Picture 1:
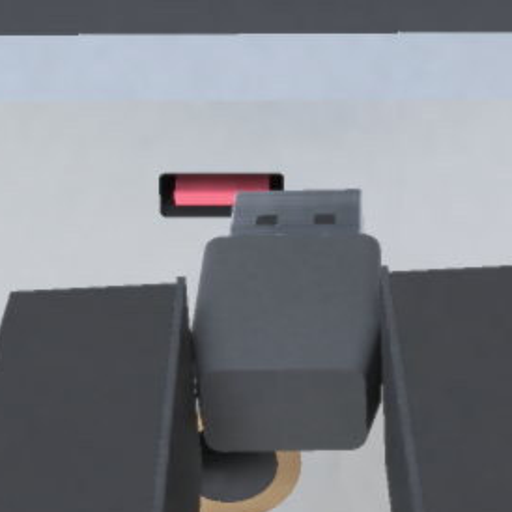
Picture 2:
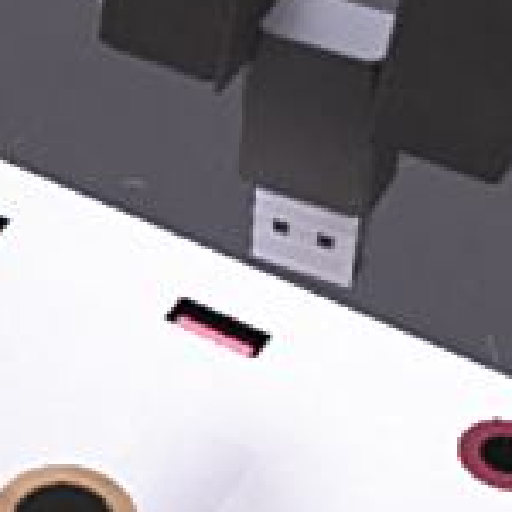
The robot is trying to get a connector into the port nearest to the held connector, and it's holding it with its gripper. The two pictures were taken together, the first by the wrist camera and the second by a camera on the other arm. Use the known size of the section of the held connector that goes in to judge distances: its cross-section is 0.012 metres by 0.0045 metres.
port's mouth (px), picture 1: [221, 195]
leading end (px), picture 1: [299, 209]
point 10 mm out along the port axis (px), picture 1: [219, 246]
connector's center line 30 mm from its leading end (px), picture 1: [284, 398]
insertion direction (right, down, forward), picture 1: [0.00, -0.55, 0.84]
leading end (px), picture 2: [307, 260]
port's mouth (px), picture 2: [218, 327]
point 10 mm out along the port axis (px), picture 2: [226, 265]
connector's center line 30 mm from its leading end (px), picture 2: [331, 37]
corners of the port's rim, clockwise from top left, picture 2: [181, 293], [276, 334], [255, 362], [160, 319]
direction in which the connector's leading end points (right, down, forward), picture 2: [0.05, 0.64, 0.77]
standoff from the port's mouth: 11 mm
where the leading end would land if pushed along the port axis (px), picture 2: [294, 328]
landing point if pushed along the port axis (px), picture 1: [297, 154]
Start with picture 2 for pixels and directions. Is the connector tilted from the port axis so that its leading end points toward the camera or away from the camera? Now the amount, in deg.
toward, 1°
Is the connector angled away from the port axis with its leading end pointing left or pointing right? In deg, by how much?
right, 3°
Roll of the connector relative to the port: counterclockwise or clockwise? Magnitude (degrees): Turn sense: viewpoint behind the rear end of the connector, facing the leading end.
counterclockwise, 3°
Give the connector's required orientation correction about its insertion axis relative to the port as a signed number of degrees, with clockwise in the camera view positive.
3°
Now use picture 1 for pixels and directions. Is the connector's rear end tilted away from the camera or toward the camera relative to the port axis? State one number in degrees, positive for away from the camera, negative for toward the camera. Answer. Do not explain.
0
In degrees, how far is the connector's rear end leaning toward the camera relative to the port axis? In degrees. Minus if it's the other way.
0
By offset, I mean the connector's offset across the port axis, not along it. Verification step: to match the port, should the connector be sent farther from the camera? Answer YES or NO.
YES
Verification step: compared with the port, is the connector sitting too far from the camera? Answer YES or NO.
NO
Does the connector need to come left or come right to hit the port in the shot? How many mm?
Left, 8 mm
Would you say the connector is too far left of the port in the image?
No
